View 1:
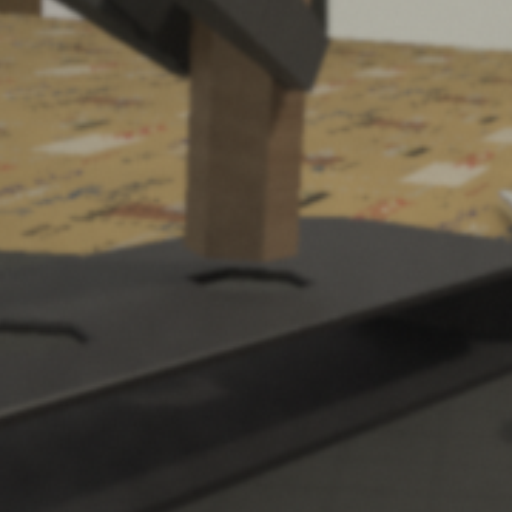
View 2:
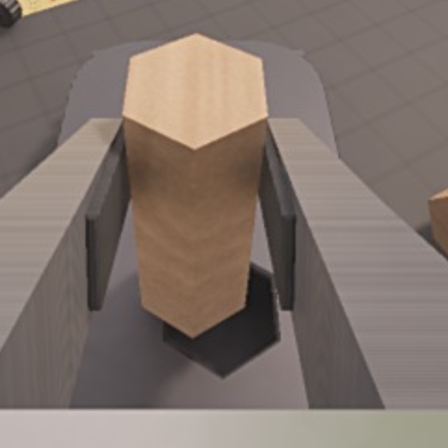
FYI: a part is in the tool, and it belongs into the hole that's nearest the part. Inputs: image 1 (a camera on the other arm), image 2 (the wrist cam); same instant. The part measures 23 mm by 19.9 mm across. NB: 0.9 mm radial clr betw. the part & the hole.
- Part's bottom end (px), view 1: (240, 250)
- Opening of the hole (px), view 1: (251, 280)
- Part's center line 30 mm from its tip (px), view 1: (247, 103)
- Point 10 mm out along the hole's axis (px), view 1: (252, 230)
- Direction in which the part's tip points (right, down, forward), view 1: [-0.08, 0.97, 0.22]
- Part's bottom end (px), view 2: (193, 277)
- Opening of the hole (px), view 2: (220, 306)
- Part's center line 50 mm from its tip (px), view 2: (195, 110)
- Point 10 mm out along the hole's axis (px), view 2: (221, 282)
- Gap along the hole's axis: 5 mm
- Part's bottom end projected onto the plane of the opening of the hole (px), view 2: (193, 289)
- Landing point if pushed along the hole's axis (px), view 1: (240, 273)

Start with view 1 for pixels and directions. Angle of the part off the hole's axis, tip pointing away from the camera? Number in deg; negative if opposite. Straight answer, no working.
0

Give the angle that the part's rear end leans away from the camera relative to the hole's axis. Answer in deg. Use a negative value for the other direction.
0

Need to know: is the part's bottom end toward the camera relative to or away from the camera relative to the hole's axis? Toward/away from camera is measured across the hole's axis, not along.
Away

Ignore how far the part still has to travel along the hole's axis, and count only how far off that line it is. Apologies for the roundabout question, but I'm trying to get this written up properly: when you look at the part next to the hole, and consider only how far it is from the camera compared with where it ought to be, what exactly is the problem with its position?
It's too far from the camera

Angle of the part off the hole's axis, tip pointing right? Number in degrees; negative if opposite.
-1

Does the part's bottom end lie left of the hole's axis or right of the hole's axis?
Left

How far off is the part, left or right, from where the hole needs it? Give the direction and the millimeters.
2 mm left

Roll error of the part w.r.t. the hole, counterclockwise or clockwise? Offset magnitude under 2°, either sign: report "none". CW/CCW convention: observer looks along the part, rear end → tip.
none

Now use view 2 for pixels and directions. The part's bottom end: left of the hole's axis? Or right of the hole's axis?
Left

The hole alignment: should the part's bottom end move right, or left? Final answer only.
Right
